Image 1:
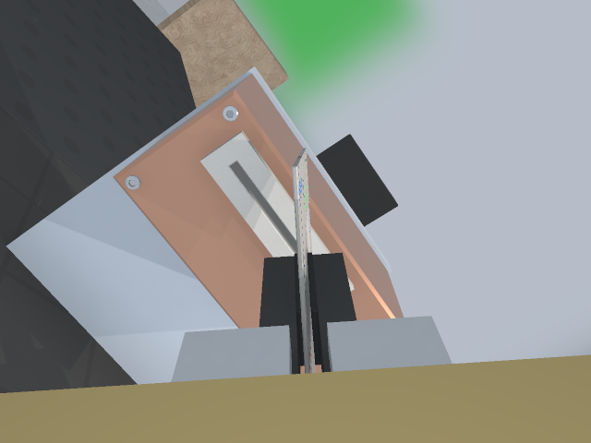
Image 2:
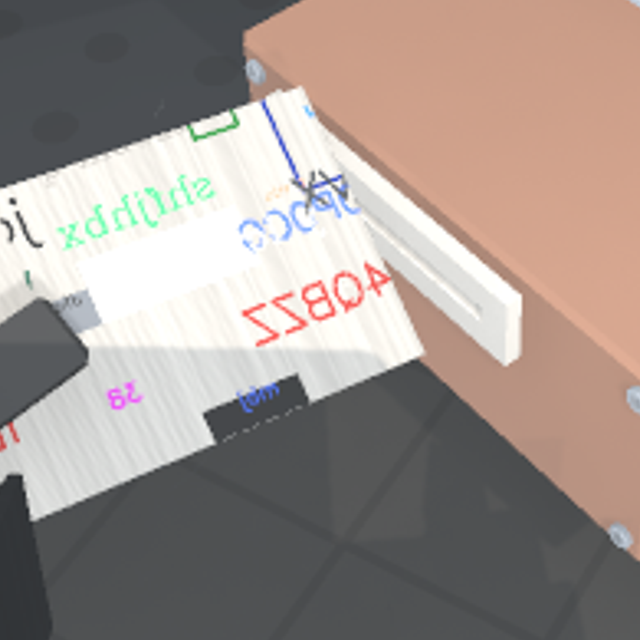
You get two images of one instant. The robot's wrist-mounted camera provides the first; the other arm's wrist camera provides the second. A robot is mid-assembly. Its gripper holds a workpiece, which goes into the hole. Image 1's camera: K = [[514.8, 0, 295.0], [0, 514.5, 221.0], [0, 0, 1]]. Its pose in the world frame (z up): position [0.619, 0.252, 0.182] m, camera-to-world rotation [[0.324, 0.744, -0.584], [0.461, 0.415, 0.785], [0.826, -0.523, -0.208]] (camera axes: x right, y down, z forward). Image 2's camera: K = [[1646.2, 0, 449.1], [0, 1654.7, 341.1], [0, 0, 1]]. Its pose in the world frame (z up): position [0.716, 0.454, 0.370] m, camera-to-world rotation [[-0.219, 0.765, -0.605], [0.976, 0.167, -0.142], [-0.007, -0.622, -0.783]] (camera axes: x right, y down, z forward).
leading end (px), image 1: (309, 227)
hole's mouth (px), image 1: (280, 228)
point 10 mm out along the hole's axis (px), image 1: (279, 238)
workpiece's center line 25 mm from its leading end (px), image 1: (308, 244)
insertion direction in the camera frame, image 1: [0.01, -0.35, 0.94]
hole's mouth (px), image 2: (381, 227)
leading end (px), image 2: (363, 219)
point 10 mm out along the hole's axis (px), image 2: (340, 254)
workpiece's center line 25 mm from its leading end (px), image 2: (239, 266)
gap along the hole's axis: 6.6 mm
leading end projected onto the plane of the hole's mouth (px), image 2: (391, 201)
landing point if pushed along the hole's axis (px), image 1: (309, 221)
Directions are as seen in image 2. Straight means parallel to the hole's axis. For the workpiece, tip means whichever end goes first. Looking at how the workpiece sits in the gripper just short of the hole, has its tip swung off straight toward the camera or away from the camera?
Its tip has swung 1.9° toward the camera.
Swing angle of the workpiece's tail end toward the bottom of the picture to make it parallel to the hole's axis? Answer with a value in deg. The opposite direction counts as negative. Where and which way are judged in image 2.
10.5
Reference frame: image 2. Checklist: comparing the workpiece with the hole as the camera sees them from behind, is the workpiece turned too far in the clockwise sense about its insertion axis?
Yes
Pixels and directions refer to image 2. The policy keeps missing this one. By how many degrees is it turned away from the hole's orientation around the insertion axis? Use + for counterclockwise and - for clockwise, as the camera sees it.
-30.5°
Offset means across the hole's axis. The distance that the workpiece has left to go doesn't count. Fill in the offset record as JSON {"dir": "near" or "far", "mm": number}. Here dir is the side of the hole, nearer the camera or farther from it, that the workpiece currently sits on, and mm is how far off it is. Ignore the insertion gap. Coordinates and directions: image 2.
{"dir": "near", "mm": 10.0}
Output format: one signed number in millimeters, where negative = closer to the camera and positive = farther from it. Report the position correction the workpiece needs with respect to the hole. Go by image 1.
3.1
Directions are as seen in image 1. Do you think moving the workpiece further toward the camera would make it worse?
Yes
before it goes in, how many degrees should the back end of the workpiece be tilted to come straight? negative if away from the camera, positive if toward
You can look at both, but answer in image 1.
-10.5°
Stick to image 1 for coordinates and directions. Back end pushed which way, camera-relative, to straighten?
Away from the camera.
